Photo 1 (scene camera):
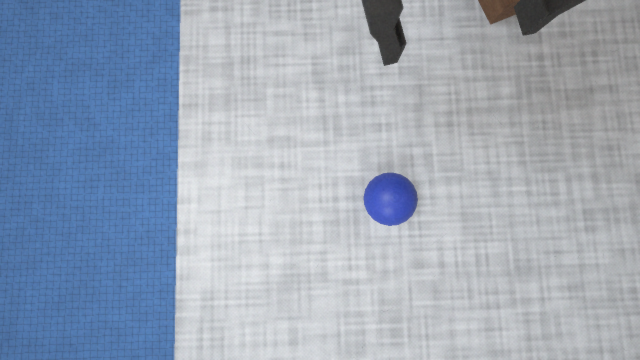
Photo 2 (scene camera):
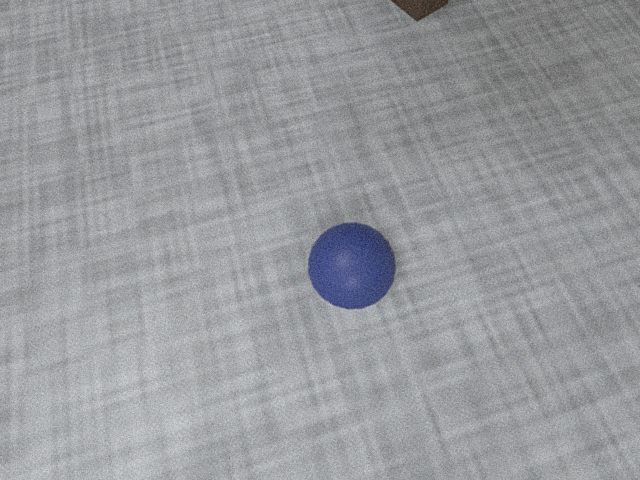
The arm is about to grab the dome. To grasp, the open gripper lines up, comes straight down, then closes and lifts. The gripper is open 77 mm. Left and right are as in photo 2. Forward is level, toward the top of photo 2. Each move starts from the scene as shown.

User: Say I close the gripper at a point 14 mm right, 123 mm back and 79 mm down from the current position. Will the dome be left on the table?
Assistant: Yes

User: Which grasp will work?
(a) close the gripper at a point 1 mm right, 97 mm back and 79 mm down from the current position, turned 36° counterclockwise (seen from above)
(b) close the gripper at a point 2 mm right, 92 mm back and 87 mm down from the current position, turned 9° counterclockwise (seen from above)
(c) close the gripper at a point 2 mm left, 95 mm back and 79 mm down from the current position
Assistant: (b)
